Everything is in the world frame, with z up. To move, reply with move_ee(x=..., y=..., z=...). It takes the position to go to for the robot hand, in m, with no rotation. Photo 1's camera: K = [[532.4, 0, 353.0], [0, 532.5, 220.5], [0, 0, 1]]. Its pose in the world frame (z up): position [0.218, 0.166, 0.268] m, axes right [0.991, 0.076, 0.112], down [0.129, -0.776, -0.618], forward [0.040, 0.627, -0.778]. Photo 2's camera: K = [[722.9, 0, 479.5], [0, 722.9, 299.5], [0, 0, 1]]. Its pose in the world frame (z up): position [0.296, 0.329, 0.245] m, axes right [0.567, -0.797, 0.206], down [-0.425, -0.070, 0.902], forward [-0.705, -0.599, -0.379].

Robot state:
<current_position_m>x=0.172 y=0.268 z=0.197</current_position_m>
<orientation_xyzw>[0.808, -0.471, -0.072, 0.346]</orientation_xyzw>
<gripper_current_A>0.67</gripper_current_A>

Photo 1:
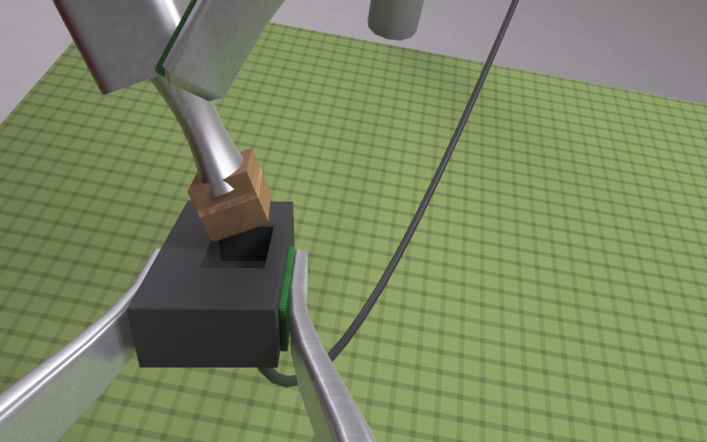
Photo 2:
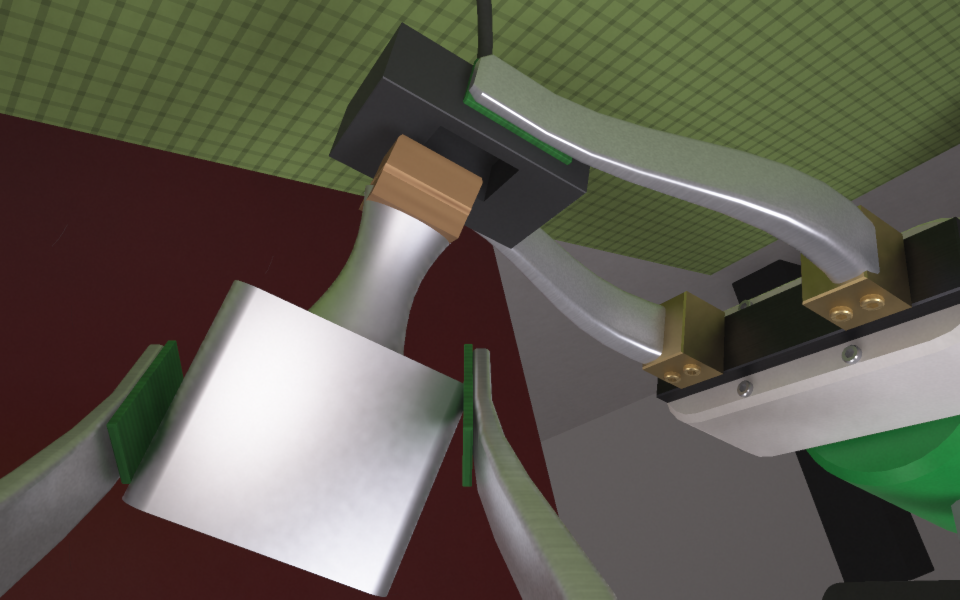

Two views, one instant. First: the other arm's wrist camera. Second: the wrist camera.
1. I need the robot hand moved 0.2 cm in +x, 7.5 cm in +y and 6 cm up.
move_ee(x=0.174, y=0.343, z=0.257)

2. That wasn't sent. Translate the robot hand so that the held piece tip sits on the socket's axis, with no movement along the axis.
move_ee(x=0.172, y=0.262, z=0.200)

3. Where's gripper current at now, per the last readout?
0.67 A
